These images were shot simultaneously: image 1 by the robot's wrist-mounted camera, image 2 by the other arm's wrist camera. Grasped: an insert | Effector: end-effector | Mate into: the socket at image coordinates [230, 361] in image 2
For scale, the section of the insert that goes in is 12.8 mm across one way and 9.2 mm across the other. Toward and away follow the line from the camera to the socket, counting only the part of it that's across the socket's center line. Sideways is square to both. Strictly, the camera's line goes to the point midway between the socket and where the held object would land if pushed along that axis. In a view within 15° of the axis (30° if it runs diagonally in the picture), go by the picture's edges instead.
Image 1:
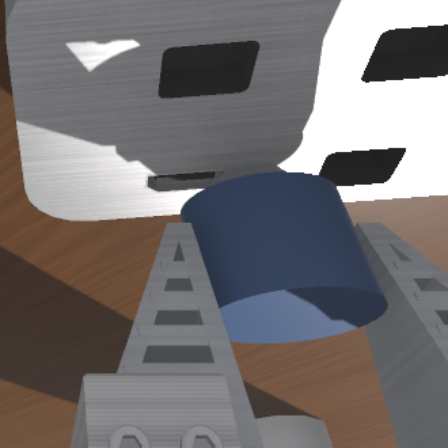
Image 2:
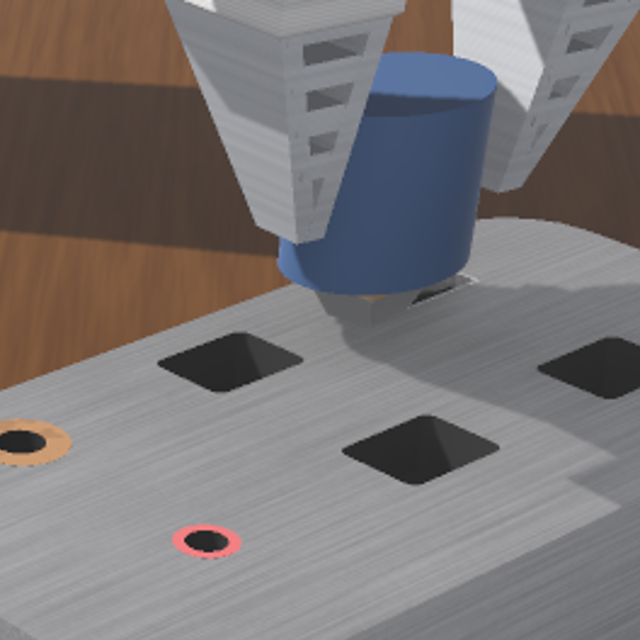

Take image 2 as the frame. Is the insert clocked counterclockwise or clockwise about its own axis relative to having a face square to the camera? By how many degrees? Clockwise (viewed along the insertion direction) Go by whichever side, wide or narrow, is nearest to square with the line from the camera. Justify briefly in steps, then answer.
Across its tip, its midline runs from [345, 304] to [387, 318]
Square to the camera, that would run from [341, 308] to [392, 314]
So it's rolled about 32° clockwise
Answer: 32 deg clockwise
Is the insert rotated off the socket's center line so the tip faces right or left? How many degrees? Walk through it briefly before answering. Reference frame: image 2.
Tip at [366, 311]
20 mm back along its center line: [389, 148]
If it were straight, that would be at [384, 150]
The difference has a component of 4.3 px right
At about 8.89 px/mm, that's 4.3 / 8.89 = 0.5 mm
Its rear end leans asin(0.5 / 20) = 1° that way, so its tip points left
Answer: 1 deg left
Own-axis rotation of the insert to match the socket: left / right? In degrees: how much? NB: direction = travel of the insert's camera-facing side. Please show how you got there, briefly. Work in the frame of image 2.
Across its tip, its midline runs from [345, 304] to [387, 318]
Matched to the socket, that would run from [347, 303] to [385, 319]
So it's rolled about 7° right
Answer: 7 deg left
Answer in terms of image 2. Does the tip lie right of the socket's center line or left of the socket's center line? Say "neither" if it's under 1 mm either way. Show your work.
Tip at [366, 311], socket at [230, 361]
Gap along the axis ≈ 0.8 mm
Pushed straight in, it lands at [366, 317]
Its miss has a component of 130.7 px right
Scale that way ≈ 8.66 px/mm
Offset = 130.7 / 8.66 = 15.1 mm
Answer: right
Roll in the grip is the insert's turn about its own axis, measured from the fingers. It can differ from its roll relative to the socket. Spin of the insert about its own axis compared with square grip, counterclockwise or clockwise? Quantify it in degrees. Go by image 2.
12 deg counterclockwise
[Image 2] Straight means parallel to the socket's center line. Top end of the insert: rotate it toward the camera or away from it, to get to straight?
Toward
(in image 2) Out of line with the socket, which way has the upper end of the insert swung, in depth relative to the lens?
Away from the lens
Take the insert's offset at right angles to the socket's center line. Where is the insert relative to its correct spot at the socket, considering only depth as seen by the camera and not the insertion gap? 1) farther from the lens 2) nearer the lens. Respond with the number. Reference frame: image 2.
1
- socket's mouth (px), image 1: [358, 168]
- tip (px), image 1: [247, 175]
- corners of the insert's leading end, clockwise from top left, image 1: [225, 168], [272, 162], [269, 182], [224, 187]
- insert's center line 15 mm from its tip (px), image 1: [270, 245]
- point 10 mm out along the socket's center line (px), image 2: [237, 280]
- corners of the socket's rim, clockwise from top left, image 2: [151, 363], [240, 329], [309, 360], [219, 395]
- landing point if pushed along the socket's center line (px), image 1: [246, 172]
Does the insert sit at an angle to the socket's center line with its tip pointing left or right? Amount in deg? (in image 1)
2 deg right
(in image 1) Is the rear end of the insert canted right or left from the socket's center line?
left
